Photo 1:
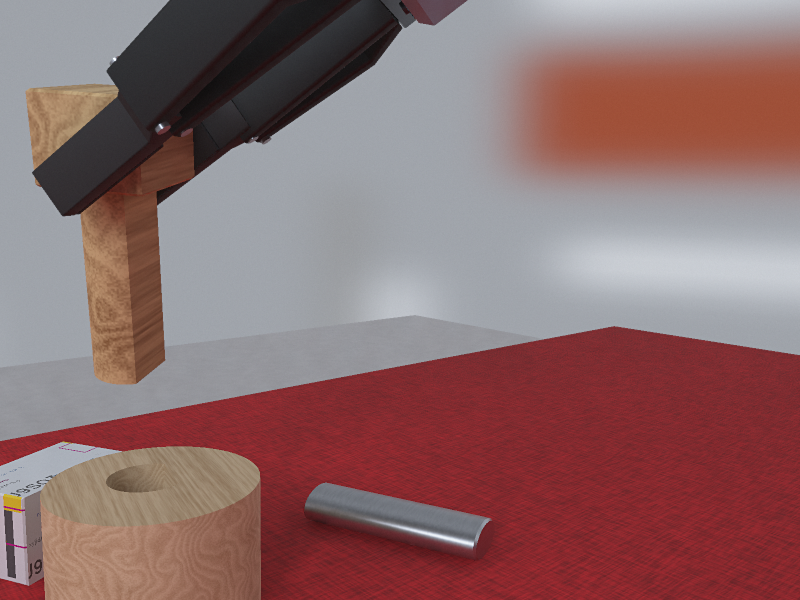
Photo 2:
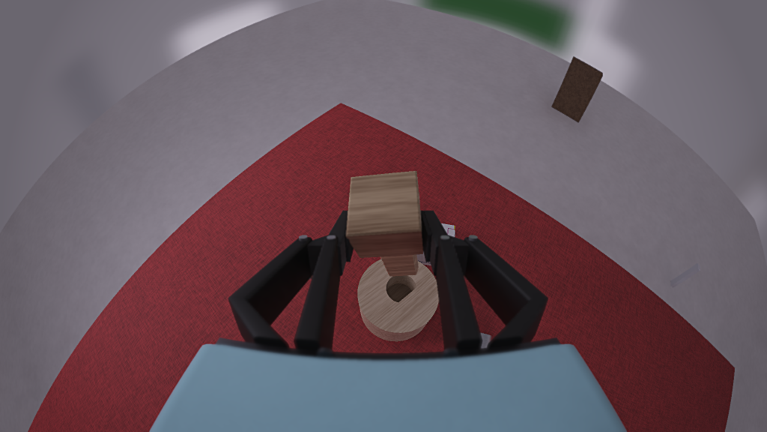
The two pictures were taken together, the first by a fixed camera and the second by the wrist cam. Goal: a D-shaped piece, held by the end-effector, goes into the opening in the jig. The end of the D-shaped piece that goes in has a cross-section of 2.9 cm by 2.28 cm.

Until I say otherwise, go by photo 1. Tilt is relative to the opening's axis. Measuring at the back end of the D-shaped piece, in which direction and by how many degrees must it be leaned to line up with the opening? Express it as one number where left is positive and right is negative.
-2°
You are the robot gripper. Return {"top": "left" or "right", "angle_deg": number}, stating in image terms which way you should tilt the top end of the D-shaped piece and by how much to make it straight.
{"top": "right", "angle_deg": 2}
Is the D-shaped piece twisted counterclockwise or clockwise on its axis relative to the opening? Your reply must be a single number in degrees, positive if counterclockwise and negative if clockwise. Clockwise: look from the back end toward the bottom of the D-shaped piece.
-41
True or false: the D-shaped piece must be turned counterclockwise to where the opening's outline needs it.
True
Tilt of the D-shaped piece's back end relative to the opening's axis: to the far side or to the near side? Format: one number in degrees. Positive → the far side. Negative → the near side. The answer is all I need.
-11
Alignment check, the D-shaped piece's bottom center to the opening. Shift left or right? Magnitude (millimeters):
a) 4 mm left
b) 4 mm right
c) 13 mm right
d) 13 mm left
b
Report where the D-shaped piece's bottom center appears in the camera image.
(132, 369)
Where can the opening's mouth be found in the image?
(147, 477)
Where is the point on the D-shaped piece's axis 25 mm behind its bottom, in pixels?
(128, 311)
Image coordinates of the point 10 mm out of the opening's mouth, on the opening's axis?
(146, 454)
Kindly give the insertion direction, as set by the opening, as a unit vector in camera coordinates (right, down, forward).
[-0.02, 0.99, 0.14]
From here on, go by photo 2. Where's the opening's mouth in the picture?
(401, 288)
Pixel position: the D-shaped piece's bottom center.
(402, 267)
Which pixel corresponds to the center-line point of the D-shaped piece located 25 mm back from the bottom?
(399, 257)
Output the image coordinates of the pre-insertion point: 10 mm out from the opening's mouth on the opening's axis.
(402, 284)
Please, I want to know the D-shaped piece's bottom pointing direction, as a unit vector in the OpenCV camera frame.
[0.15, 0.49, 0.86]
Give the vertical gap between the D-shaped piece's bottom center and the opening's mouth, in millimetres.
47
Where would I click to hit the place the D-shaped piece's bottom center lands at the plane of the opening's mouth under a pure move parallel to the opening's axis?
(398, 285)
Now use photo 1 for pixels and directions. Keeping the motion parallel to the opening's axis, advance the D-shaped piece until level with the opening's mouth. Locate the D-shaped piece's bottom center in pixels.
(135, 478)
